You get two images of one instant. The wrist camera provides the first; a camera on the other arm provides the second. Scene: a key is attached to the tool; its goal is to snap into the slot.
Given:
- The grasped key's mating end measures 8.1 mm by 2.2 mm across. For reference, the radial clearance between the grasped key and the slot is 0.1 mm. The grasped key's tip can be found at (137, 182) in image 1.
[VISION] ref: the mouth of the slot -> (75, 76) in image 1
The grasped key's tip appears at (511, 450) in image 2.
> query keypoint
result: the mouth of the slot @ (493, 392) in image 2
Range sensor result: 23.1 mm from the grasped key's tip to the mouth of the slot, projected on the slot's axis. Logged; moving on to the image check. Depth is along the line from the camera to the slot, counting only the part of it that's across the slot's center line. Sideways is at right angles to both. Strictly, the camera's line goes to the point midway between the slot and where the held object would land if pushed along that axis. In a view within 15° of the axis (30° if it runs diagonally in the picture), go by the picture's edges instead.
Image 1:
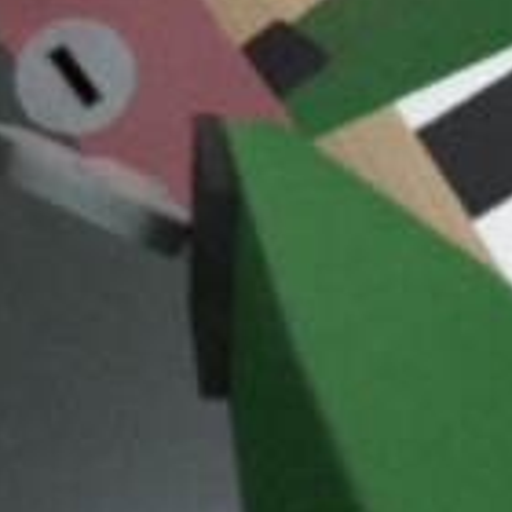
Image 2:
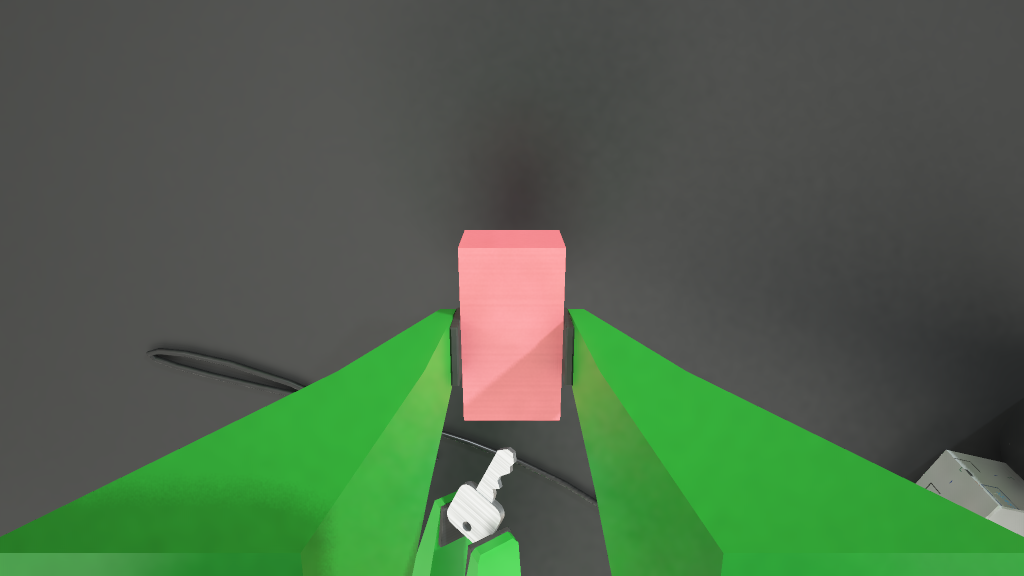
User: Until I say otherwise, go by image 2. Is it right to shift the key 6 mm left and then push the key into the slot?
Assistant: Not yet. Tilt the key's tail end 25° right and 3° toward the camera, pivoting on its leading end. Roll it 30° clockwise, as seen from its tail end. Then make that move, and slide it straight in.
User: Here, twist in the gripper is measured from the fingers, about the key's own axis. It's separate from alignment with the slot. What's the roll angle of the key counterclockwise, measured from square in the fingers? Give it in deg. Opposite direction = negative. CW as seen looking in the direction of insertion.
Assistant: -25
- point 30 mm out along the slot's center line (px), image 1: (112, 163)
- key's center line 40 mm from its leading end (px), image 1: (79, 191)
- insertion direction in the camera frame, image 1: [-0.13, -0.27, 0.95]
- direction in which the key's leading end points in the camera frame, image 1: [0.15, 0.06, 0.99]
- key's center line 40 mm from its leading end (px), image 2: (467, 527)
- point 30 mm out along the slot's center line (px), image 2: (494, 465)
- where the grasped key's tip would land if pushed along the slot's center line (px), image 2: (511, 393)
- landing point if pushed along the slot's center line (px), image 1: (106, 114)
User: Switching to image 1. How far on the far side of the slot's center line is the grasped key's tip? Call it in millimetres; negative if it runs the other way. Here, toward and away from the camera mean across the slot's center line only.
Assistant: 6
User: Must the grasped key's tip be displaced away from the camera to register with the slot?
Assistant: no
